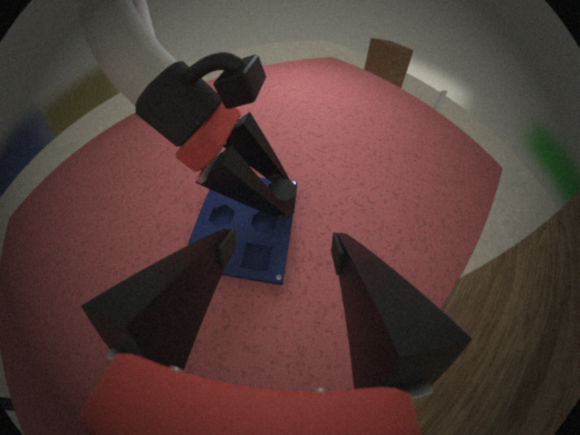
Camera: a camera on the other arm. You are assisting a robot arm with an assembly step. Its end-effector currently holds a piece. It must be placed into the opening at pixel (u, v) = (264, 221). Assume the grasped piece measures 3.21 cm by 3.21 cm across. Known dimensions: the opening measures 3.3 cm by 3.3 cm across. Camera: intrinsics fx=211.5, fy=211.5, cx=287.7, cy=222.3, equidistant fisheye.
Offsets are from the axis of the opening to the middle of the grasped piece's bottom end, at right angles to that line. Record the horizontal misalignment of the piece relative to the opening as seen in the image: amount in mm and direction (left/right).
24.9 mm right
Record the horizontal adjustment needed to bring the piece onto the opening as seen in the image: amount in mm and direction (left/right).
24.9 mm left
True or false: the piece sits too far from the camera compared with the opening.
True
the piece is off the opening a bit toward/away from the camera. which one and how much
away, 14.2 mm
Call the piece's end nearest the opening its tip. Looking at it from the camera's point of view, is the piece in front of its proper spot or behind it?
behind
